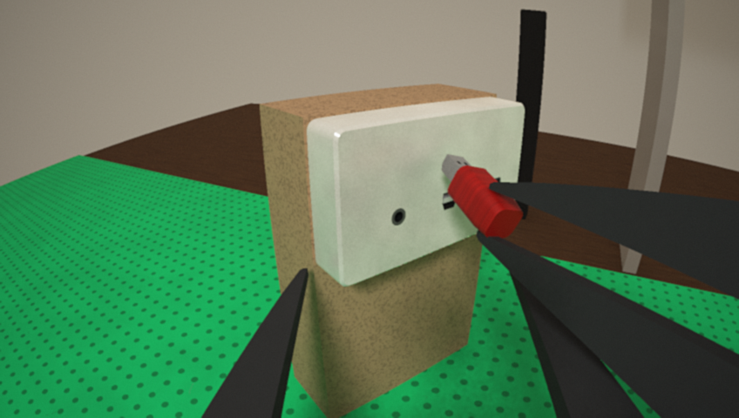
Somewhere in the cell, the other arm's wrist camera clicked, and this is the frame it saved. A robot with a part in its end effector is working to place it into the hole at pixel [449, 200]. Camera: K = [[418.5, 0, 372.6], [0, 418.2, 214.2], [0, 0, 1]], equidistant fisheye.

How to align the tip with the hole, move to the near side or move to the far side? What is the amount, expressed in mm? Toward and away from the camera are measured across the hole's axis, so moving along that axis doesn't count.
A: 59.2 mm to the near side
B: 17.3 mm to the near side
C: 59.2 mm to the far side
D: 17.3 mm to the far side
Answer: D

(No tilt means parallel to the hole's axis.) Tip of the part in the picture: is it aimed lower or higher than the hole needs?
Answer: higher

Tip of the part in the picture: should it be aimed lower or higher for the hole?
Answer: lower

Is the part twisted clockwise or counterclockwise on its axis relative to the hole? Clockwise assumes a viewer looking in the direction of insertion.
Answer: Clockwise

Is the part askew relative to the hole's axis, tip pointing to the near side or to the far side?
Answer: Far side

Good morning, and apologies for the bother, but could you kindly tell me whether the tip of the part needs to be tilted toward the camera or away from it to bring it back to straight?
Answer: Toward

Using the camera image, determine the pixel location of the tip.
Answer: (450, 163)

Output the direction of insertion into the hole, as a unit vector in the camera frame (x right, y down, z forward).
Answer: [-0.59, -0.34, 0.74]

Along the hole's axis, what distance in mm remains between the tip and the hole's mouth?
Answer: 7.8 mm

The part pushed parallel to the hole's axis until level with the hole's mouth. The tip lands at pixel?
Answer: (436, 158)

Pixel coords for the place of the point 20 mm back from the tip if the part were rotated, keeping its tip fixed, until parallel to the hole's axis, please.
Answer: (491, 177)
